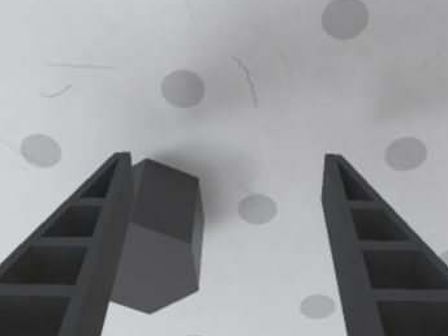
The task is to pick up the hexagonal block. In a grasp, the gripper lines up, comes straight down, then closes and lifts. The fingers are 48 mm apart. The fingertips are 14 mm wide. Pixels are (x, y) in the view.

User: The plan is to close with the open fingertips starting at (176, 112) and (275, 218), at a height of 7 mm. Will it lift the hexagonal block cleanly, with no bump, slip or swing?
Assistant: No
